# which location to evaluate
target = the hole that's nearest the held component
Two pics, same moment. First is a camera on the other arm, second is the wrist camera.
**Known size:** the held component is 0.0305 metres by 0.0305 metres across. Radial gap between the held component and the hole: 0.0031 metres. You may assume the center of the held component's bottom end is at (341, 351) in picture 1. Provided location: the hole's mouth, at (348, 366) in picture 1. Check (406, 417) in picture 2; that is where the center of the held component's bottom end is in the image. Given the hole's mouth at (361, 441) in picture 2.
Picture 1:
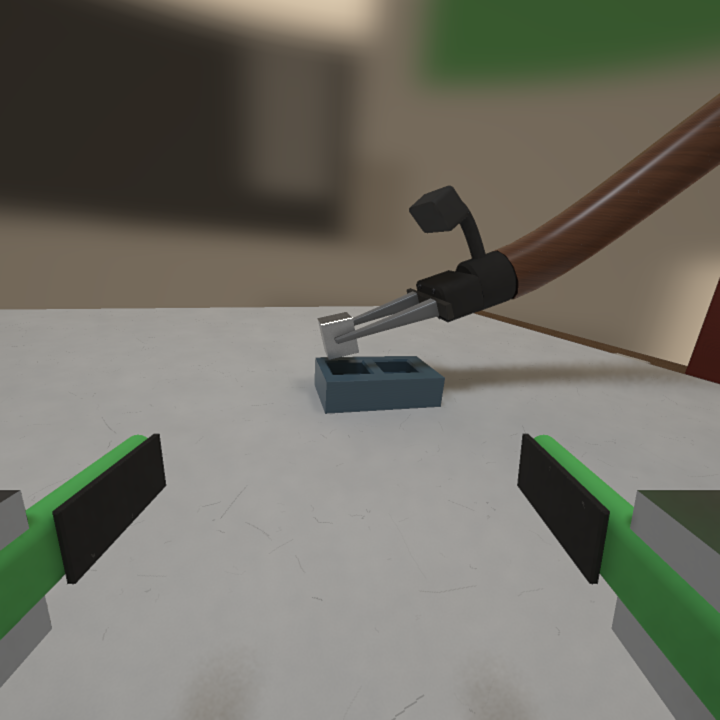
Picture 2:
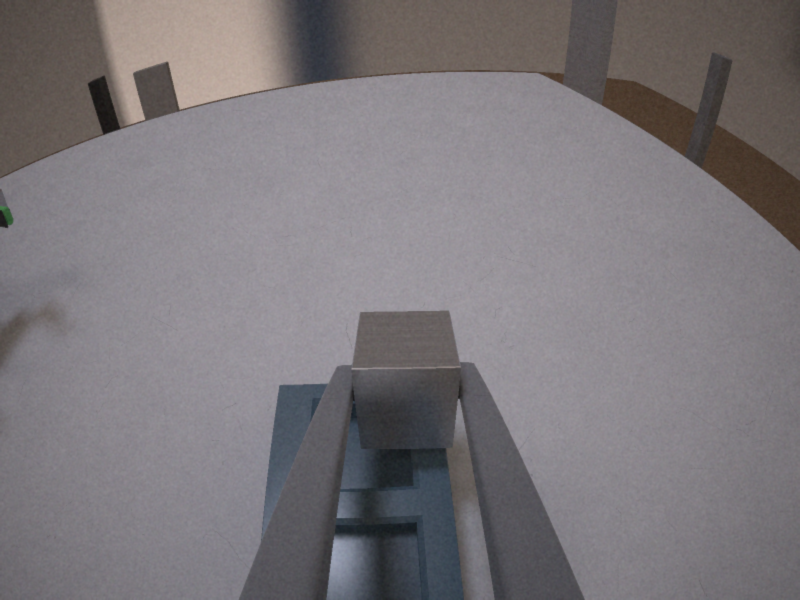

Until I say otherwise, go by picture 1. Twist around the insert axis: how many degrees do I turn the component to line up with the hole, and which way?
3°, counterclockwise

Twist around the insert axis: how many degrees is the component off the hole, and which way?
3°, clockwise

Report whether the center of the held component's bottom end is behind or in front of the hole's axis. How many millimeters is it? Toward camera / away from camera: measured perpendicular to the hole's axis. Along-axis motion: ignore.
16 mm behind

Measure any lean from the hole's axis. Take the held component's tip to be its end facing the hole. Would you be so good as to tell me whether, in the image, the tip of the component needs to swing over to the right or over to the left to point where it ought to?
It needs to swing 14° over to the left.

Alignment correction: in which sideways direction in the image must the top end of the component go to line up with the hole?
Right

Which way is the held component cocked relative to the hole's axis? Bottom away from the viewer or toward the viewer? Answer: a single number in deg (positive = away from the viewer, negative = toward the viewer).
2

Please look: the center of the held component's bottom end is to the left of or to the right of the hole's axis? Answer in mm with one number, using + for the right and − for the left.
-8

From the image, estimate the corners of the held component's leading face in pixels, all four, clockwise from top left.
(324, 350), (353, 344), (359, 352), (328, 360)

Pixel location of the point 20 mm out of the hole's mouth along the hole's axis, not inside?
(349, 347)

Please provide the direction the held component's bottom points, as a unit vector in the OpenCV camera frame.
[0.17, 0.93, 0.33]

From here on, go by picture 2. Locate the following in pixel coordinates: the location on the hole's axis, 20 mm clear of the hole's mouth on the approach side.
(355, 415)

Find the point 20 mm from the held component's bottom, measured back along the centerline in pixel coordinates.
(405, 374)

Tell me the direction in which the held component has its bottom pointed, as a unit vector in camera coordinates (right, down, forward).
[0.01, 0.86, 0.50]

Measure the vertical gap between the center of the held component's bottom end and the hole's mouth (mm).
10

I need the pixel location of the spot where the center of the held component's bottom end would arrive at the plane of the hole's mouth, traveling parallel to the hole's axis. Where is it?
(406, 430)

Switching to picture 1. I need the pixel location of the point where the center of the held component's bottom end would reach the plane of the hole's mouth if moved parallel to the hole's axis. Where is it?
(340, 361)

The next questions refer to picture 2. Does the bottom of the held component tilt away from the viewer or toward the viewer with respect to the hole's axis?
toward

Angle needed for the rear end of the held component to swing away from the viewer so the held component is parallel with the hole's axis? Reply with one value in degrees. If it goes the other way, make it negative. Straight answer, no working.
-14
